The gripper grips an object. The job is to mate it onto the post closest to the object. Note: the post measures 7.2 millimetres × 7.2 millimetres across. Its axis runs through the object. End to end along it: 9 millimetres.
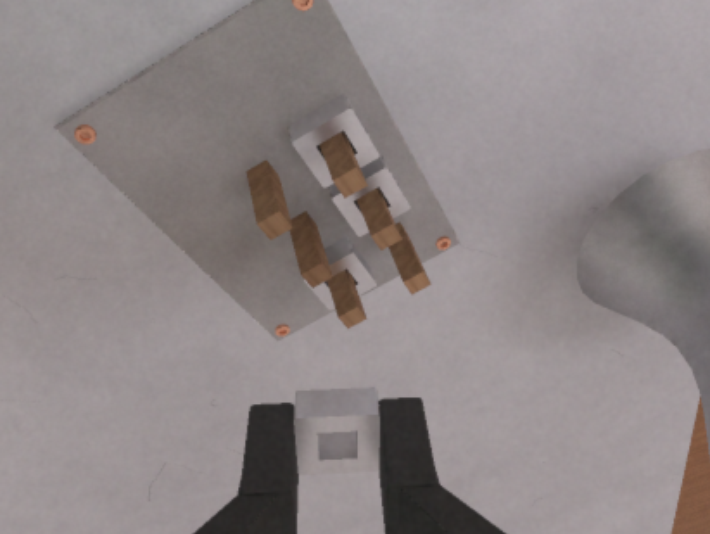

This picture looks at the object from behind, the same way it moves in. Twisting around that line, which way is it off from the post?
Clockwise.
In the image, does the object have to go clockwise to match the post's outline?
No.
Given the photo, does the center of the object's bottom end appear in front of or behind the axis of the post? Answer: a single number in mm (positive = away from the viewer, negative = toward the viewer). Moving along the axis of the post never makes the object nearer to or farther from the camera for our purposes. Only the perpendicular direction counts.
0
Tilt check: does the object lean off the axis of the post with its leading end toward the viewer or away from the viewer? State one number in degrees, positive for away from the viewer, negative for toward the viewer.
10.7
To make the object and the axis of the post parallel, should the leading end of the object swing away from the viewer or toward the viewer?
Toward
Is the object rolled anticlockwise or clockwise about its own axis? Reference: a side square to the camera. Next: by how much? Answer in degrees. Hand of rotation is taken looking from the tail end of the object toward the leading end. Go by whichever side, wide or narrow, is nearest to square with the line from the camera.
0.0 degrees
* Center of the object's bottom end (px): (337, 417)
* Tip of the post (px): (317, 276)
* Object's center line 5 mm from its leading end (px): (337, 433)
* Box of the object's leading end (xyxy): [294, 386, 377, 446]
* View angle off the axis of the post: 44.2 degrees
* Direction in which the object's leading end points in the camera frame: [-0.06, -0.54, 0.84]
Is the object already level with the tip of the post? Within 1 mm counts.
No
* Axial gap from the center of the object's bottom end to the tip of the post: 49 mm
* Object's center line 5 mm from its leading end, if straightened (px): (341, 434)
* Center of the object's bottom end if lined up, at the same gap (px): (355, 411)
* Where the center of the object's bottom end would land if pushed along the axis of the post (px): (302, 280)
